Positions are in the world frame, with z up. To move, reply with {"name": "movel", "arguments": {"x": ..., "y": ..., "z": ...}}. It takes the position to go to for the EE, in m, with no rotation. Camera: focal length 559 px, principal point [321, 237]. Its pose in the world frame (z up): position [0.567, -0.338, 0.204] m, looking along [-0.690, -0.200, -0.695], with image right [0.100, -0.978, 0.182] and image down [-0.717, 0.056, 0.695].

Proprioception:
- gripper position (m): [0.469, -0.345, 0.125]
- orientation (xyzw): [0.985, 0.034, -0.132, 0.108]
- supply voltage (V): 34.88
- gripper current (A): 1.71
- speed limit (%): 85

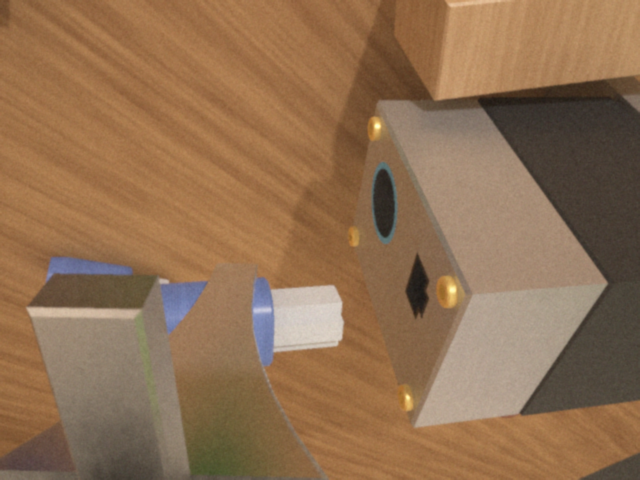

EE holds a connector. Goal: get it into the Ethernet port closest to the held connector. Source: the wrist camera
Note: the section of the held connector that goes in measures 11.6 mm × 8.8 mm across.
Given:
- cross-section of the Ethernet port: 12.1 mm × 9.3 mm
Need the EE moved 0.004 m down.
{"name": "movel", "arguments": {"x": 0.469, "y": -0.345, "z": 0.121}}
